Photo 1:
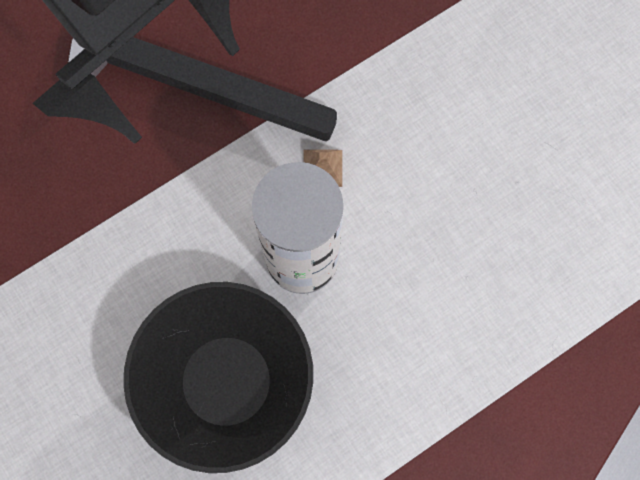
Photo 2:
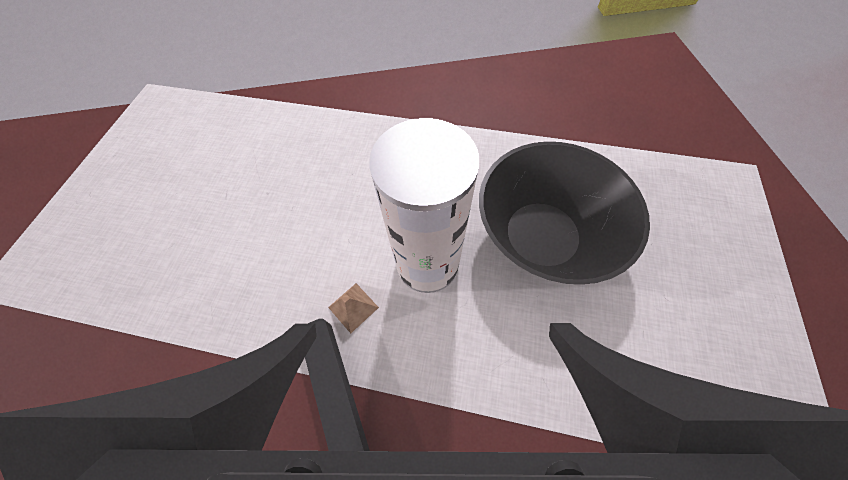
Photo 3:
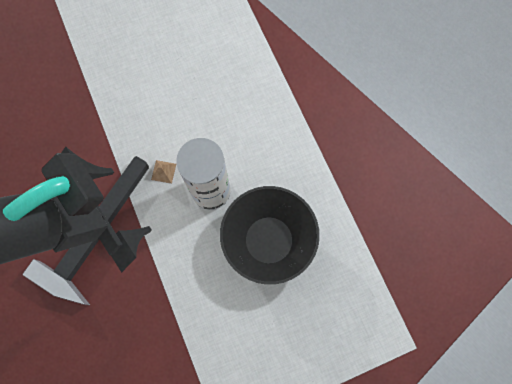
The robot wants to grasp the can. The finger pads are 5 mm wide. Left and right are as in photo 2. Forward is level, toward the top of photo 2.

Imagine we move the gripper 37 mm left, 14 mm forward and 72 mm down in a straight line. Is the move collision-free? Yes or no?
Yes
